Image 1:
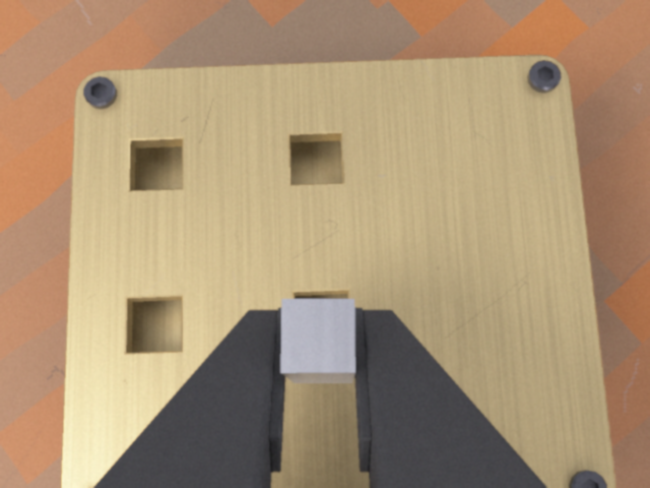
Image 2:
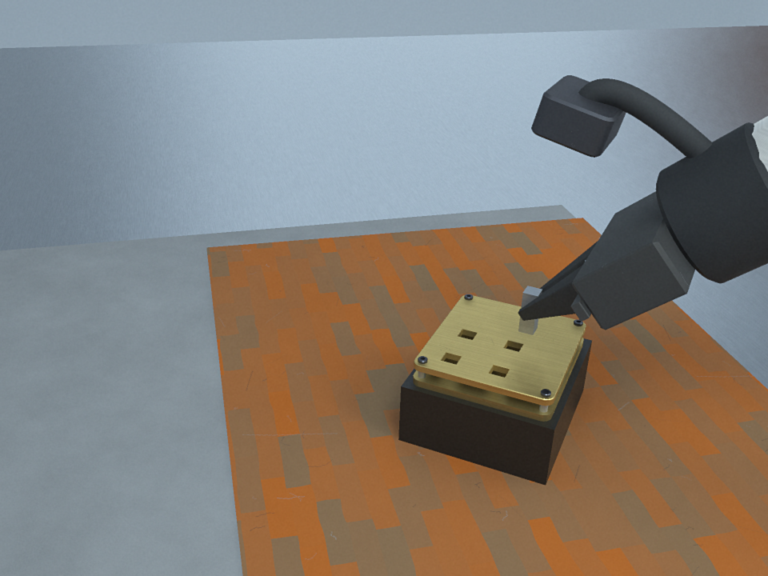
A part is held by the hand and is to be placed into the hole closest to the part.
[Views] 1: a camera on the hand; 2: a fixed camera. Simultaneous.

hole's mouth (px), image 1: [321, 318]
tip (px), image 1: [323, 353]
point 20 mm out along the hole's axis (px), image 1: [321, 302]
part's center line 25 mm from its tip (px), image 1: [318, 338]
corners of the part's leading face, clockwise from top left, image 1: [294, 325], [351, 325], [352, 383], [294, 383]
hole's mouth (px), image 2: [513, 345]
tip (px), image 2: [527, 329]
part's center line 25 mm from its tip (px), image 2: [532, 296]
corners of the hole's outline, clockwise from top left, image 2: [508, 340], [523, 343], [519, 351], [503, 347]
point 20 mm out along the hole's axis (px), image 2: [516, 319]
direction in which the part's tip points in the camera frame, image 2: [-0.02, 0.87, 0.50]
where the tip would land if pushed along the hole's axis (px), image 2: [525, 348]
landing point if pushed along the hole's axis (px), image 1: [323, 360]
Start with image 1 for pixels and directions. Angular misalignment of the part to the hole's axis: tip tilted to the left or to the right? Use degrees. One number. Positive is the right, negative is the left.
1
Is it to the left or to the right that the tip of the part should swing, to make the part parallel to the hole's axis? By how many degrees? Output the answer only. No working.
left, 1°
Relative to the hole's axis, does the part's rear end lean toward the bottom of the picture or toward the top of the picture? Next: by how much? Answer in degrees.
0°
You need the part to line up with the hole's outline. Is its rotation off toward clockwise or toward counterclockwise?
It's off toward clockwise.
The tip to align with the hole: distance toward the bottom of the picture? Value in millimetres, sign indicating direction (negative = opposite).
-7.9
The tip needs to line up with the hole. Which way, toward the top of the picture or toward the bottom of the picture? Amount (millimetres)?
up, 7.9 mm
